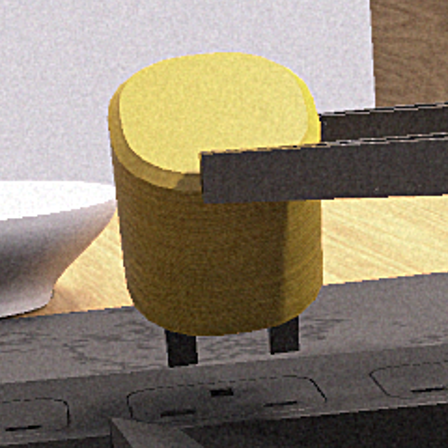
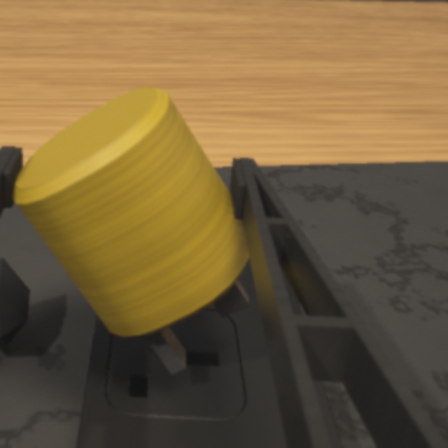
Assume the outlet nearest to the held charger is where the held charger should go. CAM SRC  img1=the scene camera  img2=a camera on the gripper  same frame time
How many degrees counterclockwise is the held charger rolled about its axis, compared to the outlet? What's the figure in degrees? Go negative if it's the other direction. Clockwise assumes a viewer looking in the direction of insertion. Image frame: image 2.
-0.1
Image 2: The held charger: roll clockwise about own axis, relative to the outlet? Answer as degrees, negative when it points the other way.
0.1
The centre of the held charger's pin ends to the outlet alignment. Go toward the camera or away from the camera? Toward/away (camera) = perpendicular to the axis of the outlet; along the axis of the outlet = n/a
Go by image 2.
away
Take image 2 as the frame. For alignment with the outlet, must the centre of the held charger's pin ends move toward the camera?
no
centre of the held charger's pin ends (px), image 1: (227, 324)
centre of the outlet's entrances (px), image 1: (225, 398)
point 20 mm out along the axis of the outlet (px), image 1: (219, 308)
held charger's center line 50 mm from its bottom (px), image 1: (216, 150)
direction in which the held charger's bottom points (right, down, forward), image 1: [-0.07, 0.71, 0.70]
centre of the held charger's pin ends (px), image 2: (210, 319)
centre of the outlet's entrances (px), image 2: (174, 356)
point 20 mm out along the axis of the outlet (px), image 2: (179, 296)
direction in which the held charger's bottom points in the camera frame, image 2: [0.52, 0.82, 0.25]
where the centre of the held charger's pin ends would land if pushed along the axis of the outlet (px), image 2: (206, 364)
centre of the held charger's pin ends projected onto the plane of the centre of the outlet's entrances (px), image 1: (231, 389)
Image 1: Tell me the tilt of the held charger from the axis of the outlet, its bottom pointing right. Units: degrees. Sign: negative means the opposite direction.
-0.2
